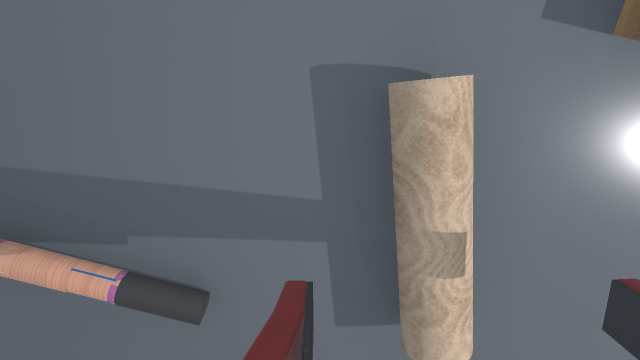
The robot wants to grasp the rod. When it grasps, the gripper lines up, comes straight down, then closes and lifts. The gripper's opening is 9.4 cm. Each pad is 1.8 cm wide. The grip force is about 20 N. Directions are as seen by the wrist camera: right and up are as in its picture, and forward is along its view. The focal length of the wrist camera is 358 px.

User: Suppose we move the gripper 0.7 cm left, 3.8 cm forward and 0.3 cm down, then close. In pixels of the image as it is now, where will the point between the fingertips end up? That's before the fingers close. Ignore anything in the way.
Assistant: [408, 280]

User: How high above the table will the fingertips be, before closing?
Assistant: 2.5 cm

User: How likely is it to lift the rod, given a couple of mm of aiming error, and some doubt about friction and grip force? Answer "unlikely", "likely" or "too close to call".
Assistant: too close to call

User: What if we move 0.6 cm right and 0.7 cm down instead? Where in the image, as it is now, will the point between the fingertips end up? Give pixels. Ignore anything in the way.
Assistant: [477, 326]

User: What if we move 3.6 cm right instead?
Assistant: [570, 305]

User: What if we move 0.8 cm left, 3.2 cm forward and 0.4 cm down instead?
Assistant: [410, 287]
